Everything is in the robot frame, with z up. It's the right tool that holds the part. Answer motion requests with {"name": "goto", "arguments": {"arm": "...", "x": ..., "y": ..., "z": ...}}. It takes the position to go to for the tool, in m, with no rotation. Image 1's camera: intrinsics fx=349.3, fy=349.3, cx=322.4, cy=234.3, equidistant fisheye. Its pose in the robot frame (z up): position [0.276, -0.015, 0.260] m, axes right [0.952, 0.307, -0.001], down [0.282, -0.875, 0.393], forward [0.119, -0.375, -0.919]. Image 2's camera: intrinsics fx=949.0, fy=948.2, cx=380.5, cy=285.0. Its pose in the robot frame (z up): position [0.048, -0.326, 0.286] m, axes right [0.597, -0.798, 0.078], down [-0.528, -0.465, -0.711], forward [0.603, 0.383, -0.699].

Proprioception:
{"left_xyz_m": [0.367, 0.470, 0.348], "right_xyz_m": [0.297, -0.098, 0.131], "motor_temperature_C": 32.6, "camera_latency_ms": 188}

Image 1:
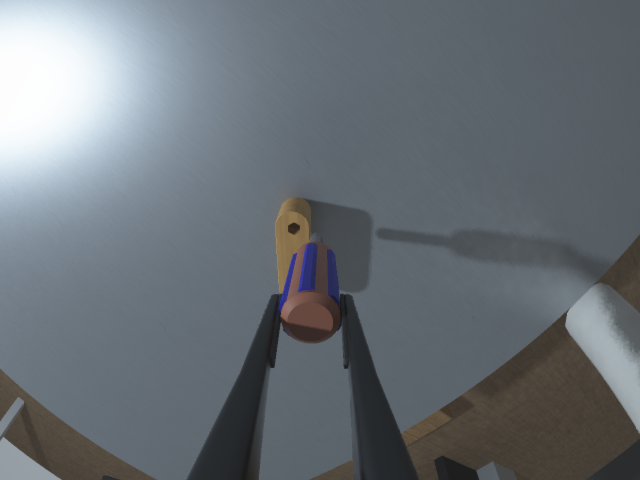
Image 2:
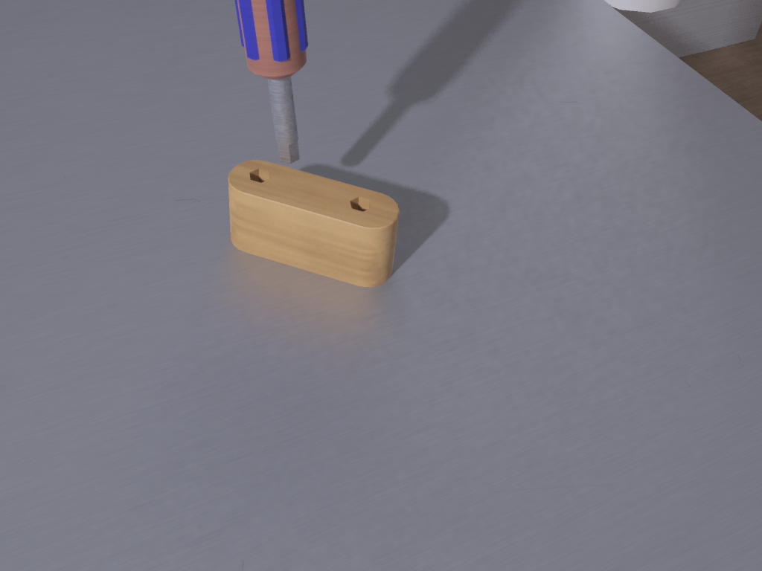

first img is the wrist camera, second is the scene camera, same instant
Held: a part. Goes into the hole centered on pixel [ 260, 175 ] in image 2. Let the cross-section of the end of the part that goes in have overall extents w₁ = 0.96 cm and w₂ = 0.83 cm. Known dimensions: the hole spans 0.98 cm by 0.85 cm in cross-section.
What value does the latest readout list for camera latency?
188 ms

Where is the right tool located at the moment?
[0.297, -0.098, 0.131]

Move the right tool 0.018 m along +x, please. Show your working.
Now at [0.297, -0.098, 0.131]
Move by [0.018, 0.000, 0.000]
x: 0.297 + 0.018 = 0.315
y: -0.098 + 0.000 = -0.098
z: 0.131 + 0.000 = 0.131
Final answer: {"name": "goto", "arguments": {"arm": "right", "x": 0.315, "y": -0.098, "z": 0.131}}
